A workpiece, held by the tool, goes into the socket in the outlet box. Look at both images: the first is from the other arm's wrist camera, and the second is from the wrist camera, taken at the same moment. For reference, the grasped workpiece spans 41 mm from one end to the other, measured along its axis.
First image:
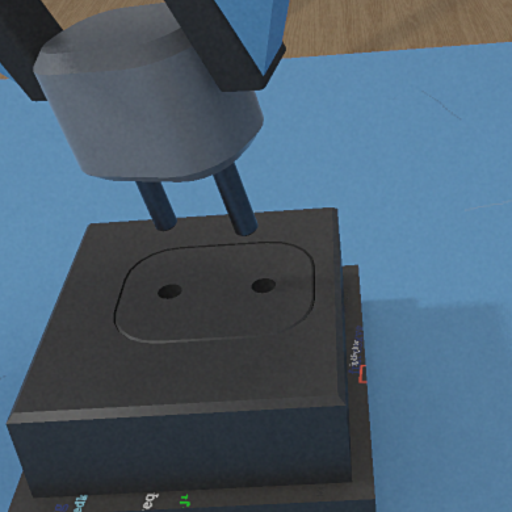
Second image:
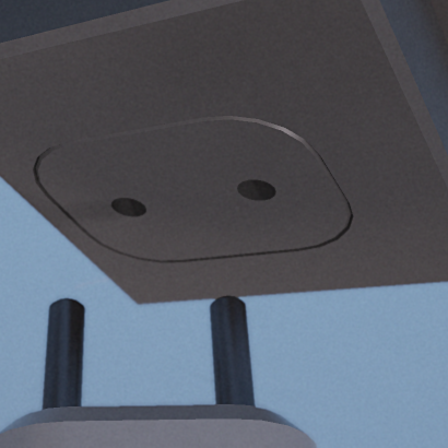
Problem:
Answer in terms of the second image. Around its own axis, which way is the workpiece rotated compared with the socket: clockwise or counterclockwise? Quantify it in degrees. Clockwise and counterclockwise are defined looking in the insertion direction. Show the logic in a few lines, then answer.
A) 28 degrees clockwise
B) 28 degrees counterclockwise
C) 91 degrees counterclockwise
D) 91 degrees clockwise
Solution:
Across its tip, its midline runs from (49, 305) to (244, 302)
Matched to the socket, that would run from (64, 326) to (237, 279)
So it's rolled about 28° clockwise
Answer: A
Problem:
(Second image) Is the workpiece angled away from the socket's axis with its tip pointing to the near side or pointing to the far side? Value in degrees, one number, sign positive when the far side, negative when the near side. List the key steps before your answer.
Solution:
If it were straight, the workpiece would be seen about 66° from end-on
It's seen about 61° from end-on
Its back end leans 66 - 61 = 5° to the near side, so its tip points to the far side
Answer: +5
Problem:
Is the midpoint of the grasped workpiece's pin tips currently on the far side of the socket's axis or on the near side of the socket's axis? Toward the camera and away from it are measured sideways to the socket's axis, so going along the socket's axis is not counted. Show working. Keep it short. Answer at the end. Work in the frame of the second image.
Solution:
The second image: tip at (147, 303), socket at (190, 199)
The first image: tip at (206, 228), socket at (216, 288)
Let g be the gap along the axis, d the offset away from the second image's camera, and s the offset to the right in the second image
s ≈ -3.0 mm
In the second image it looks 13.0 mm out along the axis: 0.86 g + 0.51 d + 0.01 s = 13.0
In the first image it looks 0.0 mm across the axis (right is positive): 0.68 d - 0.73 s = 0.0
Solving: g = 17.1 mm, d = -3.2 mm
Answer: near side
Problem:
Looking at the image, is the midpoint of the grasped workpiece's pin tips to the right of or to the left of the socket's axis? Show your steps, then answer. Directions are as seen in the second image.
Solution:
Tip at (147, 303), socket at (190, 199)
Gap along the axis ≈ 17.1 mm
Pushed straight in, it lands at (169, 182)
Its miss has a component of 23.3 px left
Scale that way ≈ 7.63 px/mm
Offset = 23.3 / 7.63 = 3.1 mm
Answer: left
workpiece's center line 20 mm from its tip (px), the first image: (168, 135)
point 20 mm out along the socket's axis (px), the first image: (201, 203)
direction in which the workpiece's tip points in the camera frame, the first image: [0.28, 0.82, 0.49]
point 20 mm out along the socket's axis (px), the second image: (166, 341)
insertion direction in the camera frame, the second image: [0.16, -0.80, 0.58]
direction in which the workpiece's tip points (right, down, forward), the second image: [-0.01, -0.76, 0.65]
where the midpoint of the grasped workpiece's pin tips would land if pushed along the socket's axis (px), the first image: (219, 301)
